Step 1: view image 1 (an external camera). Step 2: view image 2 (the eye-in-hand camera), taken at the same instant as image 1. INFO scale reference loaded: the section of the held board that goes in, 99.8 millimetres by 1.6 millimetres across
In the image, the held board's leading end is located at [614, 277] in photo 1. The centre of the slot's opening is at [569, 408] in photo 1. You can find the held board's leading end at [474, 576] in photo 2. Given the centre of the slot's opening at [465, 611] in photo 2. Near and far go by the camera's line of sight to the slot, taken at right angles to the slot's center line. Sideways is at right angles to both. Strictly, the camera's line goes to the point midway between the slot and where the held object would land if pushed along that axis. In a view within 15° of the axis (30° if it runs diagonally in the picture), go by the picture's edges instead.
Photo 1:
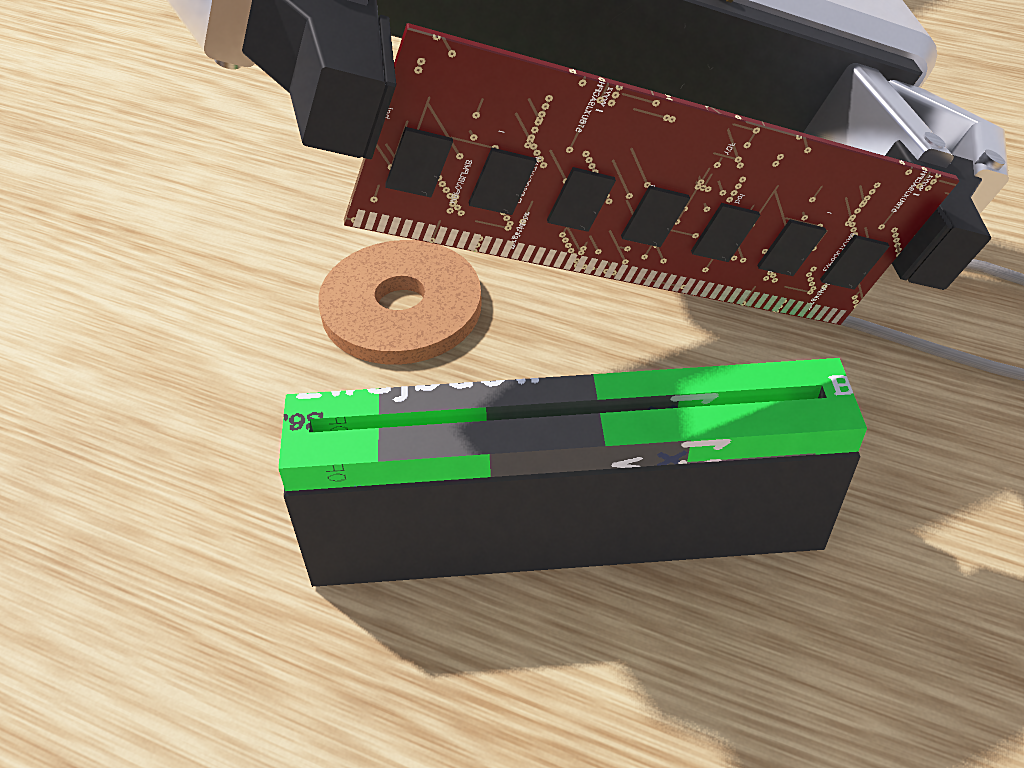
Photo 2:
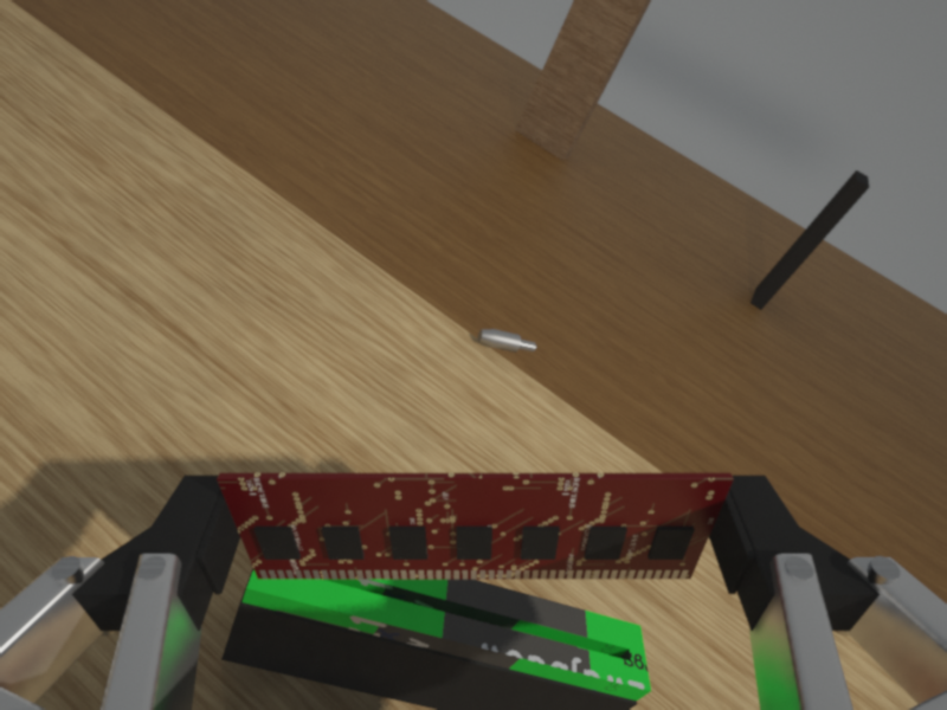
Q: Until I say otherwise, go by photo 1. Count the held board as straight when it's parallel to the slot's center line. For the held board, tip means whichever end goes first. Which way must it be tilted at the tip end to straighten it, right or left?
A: right

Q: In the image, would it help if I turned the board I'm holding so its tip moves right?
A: Yes

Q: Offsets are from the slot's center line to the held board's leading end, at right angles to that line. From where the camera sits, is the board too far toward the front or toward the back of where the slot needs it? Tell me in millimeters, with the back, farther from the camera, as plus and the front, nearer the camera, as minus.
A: +8.1 mm

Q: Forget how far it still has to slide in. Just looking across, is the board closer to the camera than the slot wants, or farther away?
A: farther away

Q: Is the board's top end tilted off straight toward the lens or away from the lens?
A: Away from the lens, 4 degrees.

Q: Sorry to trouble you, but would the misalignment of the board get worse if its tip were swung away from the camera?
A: No

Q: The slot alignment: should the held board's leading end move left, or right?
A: Left

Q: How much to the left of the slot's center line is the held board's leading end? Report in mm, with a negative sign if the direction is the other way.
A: -7.1

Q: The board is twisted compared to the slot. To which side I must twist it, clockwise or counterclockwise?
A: Clockwise
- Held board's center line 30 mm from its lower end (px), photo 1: [693, 143]
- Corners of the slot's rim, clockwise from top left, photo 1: [314, 418], [817, 385], [822, 398], [313, 432]
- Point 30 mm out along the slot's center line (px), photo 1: [573, 296]
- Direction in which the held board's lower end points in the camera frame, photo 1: [-0.36, 0.65, 0.67]
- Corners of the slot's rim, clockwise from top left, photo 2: [285, 556], [626, 648], [628, 660], [281, 569]
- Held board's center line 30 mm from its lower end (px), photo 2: [475, 496]
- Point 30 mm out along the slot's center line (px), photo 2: [511, 555]
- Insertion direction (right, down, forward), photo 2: [-0.37, 0.71, 0.60]
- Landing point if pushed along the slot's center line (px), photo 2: [433, 628]
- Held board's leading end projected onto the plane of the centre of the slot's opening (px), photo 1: [606, 380]
